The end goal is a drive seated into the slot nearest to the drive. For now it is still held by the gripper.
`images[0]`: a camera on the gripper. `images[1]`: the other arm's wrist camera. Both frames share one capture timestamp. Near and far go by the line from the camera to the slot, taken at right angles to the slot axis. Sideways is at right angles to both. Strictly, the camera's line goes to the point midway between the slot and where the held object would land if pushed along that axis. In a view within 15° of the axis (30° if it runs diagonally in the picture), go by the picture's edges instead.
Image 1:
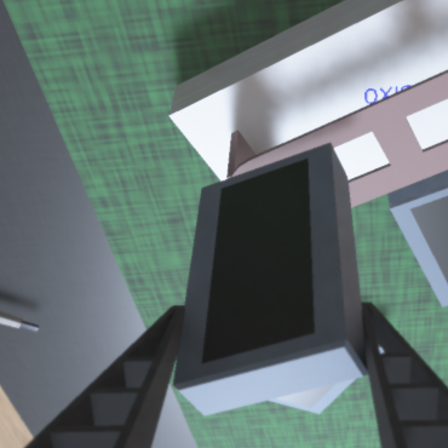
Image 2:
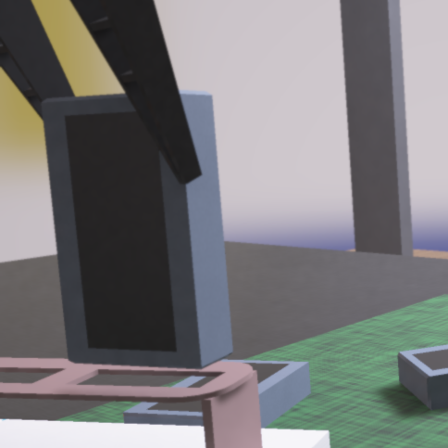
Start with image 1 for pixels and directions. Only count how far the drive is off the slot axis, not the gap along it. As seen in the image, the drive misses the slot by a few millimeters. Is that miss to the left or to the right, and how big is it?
To the left, 14.8 mm
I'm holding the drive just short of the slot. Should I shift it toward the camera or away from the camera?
I should shift it away from the camera.
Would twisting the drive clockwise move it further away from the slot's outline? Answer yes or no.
Yes
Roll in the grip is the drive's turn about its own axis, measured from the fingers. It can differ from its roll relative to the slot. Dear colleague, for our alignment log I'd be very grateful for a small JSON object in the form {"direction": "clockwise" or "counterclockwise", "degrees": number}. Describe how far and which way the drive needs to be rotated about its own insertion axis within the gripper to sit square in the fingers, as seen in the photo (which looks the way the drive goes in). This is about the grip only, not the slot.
{"direction": "clockwise", "degrees": 23}
